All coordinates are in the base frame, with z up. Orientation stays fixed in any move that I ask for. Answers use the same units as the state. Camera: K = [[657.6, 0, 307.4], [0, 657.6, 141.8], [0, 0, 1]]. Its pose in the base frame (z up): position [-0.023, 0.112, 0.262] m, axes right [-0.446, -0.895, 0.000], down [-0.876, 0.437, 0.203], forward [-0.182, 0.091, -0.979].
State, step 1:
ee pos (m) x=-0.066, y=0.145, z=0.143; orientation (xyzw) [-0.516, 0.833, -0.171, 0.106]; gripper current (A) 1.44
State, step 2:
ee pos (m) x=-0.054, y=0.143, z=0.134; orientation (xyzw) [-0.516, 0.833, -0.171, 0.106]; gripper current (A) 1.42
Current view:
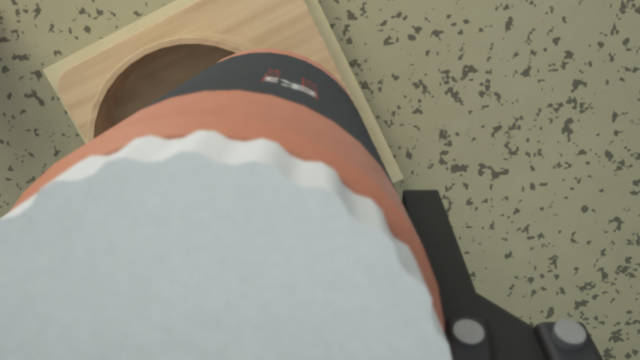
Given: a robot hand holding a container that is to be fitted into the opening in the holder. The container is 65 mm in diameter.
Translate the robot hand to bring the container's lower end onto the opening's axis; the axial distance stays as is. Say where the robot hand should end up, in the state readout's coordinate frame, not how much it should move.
x=-0.044, y=0.167, z=0.134
